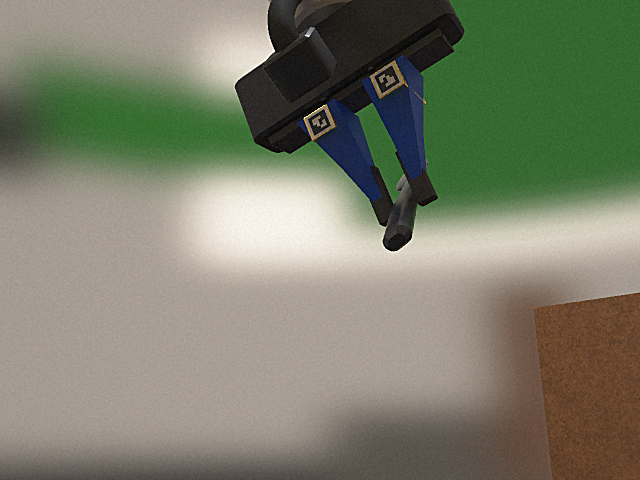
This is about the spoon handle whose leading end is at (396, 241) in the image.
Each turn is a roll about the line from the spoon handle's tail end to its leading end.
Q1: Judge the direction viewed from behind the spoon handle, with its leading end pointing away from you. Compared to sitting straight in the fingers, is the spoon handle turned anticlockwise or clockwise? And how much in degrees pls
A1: Clockwise, 11°
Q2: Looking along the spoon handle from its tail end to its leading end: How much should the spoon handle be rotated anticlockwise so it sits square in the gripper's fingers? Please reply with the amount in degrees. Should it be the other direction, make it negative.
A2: 11
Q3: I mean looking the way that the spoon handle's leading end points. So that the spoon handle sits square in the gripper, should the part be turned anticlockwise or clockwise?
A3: Anticlockwise
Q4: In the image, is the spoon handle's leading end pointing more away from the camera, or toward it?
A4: Toward
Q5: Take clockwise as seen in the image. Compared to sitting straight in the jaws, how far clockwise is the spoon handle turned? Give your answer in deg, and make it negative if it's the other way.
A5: -11
